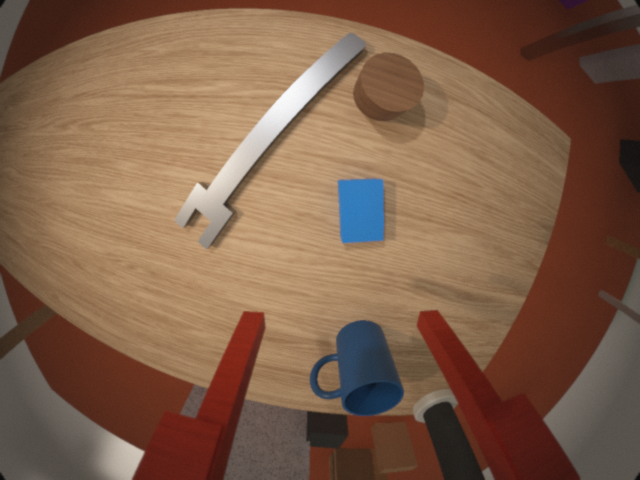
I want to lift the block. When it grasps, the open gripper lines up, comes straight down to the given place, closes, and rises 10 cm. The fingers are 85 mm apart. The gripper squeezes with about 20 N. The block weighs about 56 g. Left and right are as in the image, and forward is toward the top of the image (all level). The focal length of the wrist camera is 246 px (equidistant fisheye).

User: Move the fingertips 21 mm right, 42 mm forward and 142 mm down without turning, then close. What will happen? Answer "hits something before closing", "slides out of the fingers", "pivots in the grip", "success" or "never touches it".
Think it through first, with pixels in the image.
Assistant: Open fingertips: (310, 202) and (391, 205)
Their height above the table: 13 mm
Way in: clear.
The fingers overlap it by 9 mm from their tips.
Width at the pads: 44 mm
Once gripped, the pads press on it about 5° from head-on.
Weight: about 56 g
Center of mass: (360, 209), 6 mm horizontally from the middle of where it's gripped
The pads can hold that.
Answer: success

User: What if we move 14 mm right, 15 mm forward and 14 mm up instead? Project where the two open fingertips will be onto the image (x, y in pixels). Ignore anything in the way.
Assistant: (285, 311) and (455, 306)

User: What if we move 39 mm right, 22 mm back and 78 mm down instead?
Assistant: (330, 288) and (422, 286)
